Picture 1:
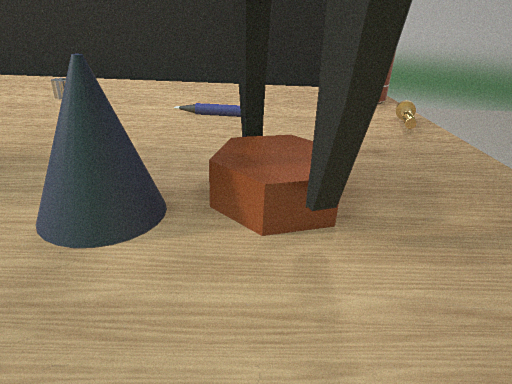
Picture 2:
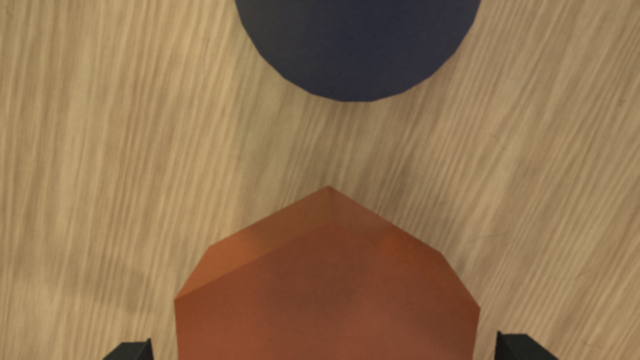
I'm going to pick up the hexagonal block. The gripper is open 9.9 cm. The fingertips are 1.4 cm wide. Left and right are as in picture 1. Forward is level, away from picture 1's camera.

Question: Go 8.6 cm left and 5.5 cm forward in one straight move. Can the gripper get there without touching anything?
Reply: No.
